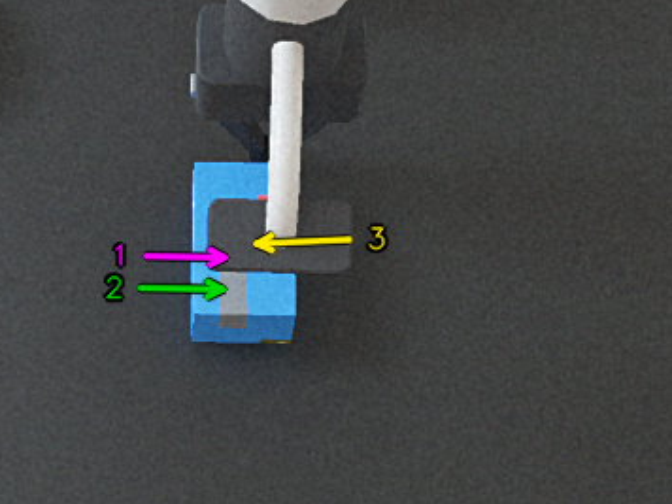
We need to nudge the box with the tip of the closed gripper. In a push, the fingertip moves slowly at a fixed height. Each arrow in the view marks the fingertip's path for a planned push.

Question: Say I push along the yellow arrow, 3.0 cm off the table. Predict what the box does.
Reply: It slides along with almost no turn.
